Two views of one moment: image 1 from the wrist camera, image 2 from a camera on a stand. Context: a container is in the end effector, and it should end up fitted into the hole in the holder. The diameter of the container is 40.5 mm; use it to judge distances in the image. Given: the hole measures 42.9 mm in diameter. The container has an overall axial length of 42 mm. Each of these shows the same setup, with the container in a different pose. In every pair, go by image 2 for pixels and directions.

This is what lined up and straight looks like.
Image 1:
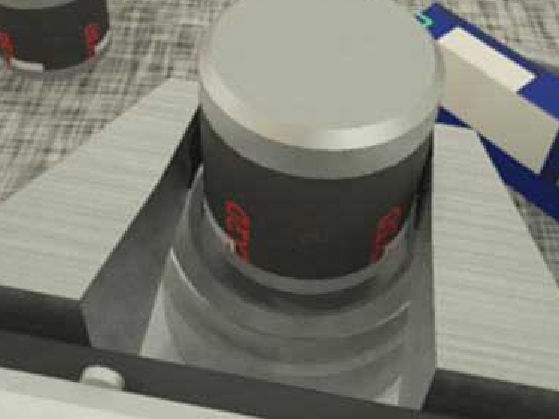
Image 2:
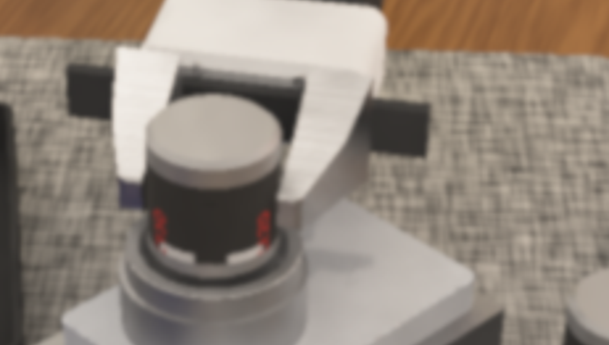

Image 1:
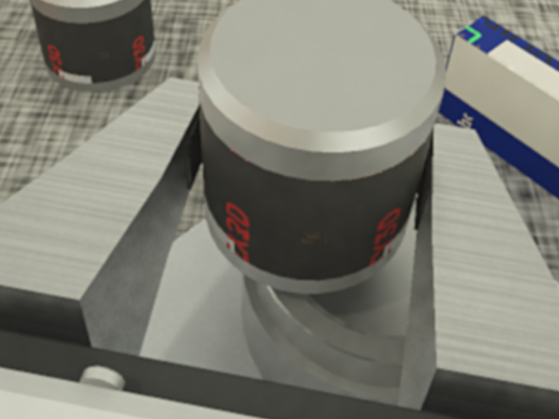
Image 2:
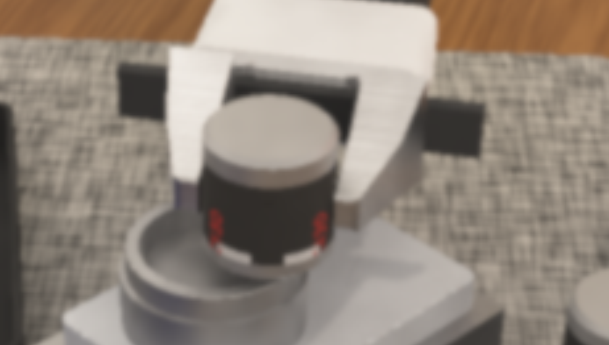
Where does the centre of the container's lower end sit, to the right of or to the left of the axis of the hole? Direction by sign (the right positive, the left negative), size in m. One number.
0.017
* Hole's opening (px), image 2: (213, 243)
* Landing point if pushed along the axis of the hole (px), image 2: (268, 250)
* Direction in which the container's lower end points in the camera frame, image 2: [-0.04, 0.79, 0.61]

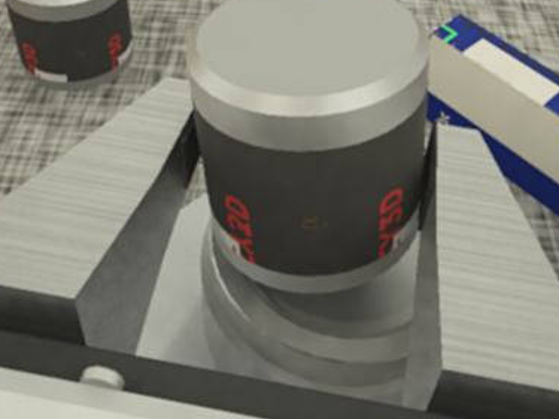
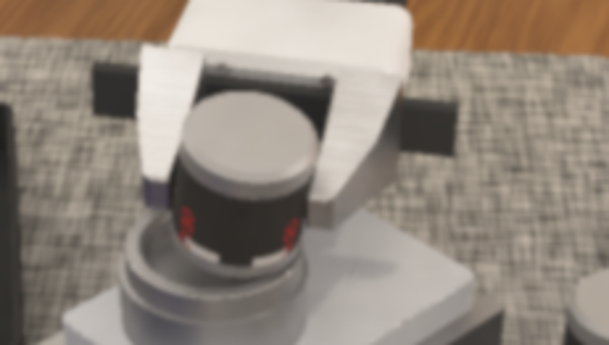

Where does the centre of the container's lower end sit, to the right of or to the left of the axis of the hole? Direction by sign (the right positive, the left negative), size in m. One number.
0.007
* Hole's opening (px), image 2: (213, 243)
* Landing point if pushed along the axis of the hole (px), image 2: (235, 244)
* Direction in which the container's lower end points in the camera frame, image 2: [-0.15, 0.68, 0.71]

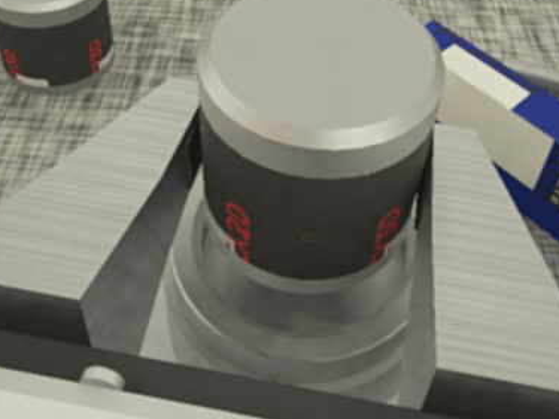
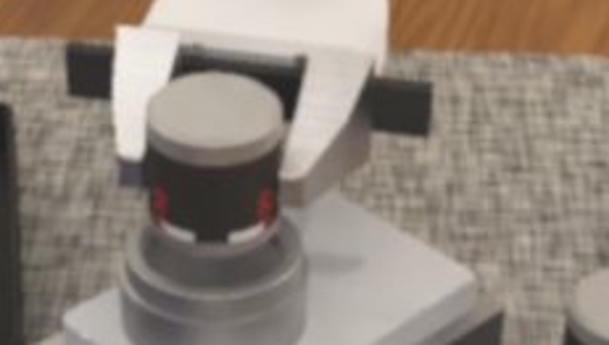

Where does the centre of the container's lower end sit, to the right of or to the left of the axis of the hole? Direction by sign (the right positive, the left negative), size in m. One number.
0.000
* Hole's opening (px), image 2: (213, 243)
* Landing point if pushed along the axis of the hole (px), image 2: (214, 243)
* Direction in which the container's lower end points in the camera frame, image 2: [-0.04, 0.79, 0.62]

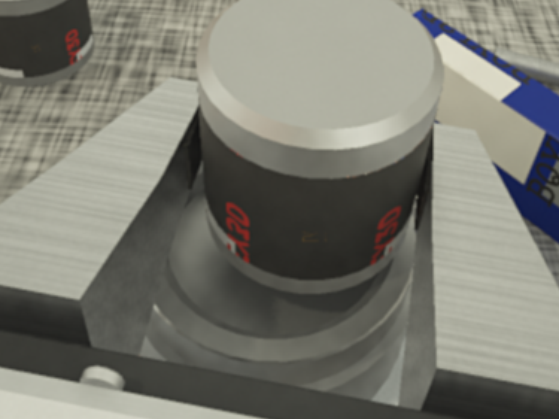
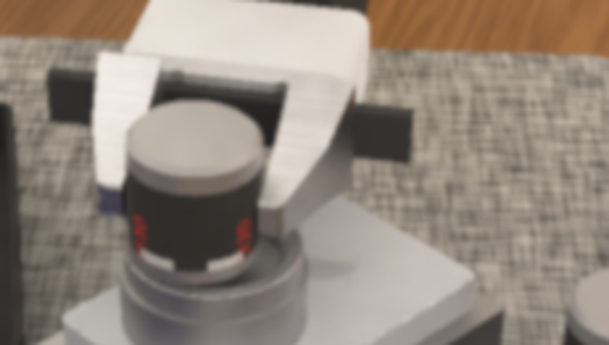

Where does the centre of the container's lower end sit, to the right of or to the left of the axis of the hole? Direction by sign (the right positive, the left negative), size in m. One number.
-0.006
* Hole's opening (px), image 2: (213, 243)
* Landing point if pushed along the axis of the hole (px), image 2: (194, 250)
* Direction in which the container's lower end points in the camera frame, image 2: [-0.05, 0.78, 0.62]
